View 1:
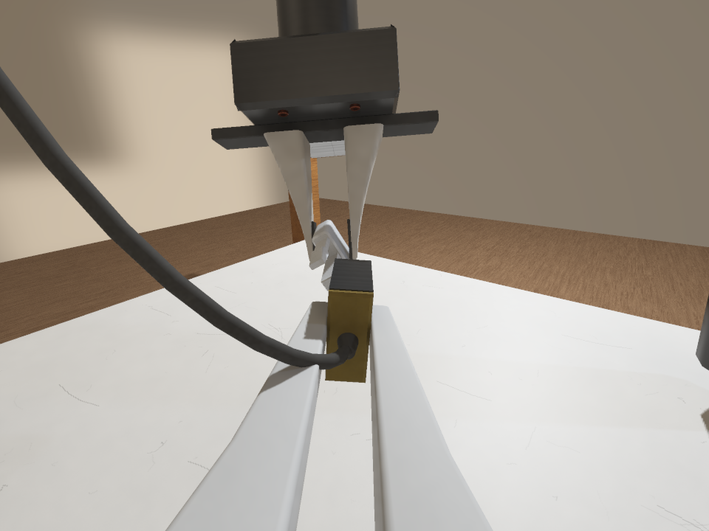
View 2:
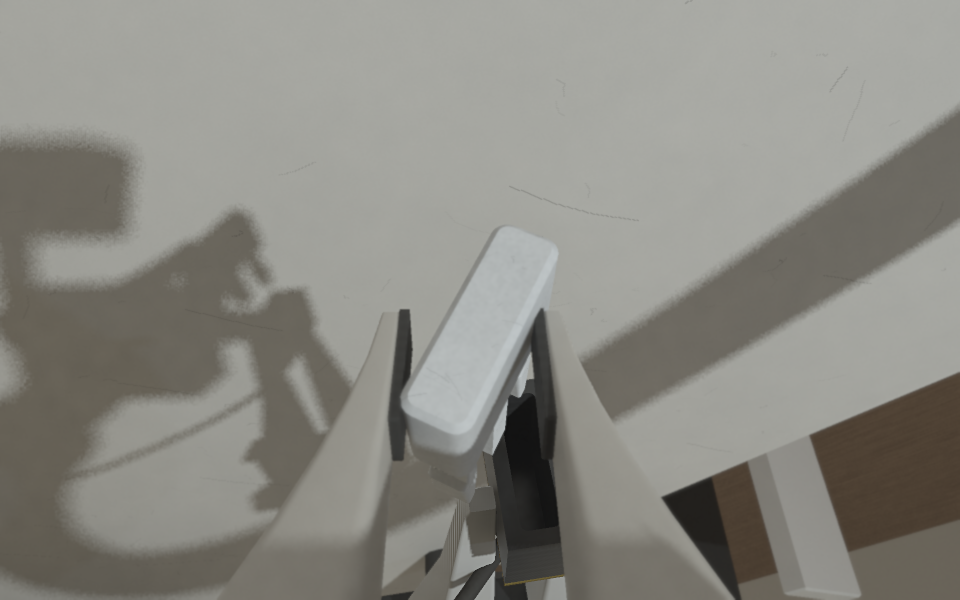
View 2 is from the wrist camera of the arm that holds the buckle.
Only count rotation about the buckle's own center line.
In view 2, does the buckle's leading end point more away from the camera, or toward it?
away
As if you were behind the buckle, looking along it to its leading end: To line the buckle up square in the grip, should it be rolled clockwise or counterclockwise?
counterclockwise
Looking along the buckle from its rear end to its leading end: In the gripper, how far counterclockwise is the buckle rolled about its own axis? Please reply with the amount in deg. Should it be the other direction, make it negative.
-26
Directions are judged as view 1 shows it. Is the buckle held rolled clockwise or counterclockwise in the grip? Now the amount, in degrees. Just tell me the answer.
counterclockwise, 26°
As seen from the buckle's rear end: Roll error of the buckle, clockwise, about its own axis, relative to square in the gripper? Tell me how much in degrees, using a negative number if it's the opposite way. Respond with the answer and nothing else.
26
